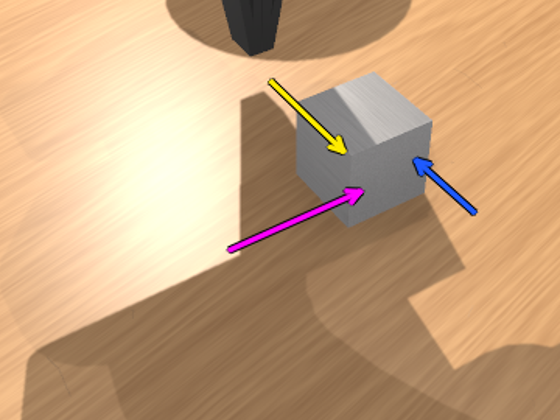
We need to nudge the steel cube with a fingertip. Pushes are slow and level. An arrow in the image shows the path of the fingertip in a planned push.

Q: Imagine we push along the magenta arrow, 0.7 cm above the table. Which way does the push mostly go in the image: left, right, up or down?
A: right

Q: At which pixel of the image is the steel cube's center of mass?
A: (361, 148)

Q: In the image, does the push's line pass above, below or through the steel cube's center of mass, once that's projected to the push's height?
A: Below it

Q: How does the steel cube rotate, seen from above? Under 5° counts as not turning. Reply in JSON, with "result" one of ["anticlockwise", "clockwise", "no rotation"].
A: {"result": "anticlockwise"}
